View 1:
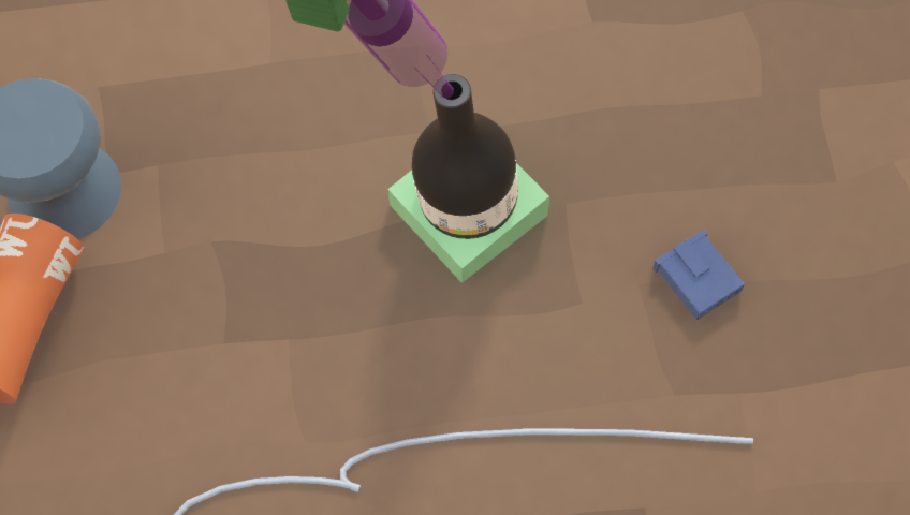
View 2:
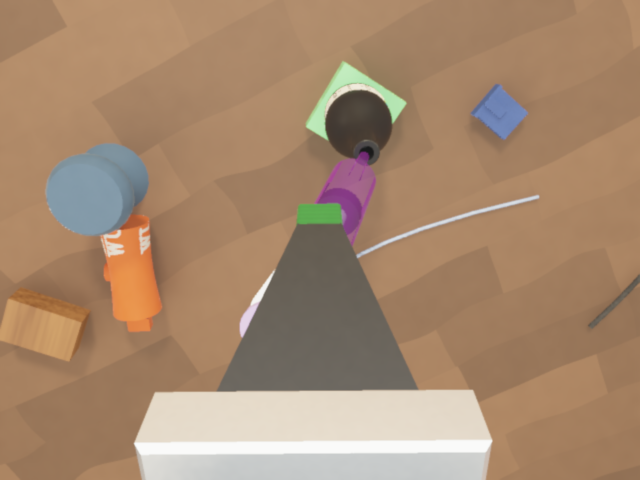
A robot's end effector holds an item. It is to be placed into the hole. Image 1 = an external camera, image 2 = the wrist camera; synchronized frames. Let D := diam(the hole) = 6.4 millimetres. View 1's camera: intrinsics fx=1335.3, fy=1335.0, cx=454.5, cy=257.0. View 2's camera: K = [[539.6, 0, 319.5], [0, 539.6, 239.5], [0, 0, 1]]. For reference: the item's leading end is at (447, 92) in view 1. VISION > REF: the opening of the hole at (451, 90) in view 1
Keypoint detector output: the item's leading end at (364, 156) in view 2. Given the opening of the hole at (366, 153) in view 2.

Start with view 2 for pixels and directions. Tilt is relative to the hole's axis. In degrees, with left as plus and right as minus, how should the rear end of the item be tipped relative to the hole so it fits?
-16°
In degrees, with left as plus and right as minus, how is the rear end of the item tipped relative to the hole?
+16°
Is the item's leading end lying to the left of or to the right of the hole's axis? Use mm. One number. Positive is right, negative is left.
-1.4
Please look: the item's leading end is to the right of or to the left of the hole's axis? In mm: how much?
left, 1.4 mm
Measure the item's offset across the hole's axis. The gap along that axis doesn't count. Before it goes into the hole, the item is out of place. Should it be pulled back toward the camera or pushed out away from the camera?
Pulled back
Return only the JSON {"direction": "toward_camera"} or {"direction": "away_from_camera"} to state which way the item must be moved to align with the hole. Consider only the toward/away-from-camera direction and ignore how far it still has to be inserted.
{"direction": "toward_camera"}
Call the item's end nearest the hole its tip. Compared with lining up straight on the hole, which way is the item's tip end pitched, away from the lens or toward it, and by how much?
Toward the lens, 2°
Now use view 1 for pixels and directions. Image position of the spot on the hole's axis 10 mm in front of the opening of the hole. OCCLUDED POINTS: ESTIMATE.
(449, 74)
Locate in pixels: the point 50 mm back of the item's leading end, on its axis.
(380, 13)
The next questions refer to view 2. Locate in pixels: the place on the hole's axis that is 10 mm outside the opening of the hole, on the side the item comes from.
(368, 160)
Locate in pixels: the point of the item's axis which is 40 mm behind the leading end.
(344, 199)
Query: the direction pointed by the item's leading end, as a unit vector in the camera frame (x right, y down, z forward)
[0.25, -0.51, 0.82]
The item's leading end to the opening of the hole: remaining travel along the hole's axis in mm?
0.7 mm
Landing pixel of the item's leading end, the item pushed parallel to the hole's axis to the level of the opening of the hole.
(364, 156)
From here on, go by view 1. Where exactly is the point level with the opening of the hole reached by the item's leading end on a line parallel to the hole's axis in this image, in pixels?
(447, 93)
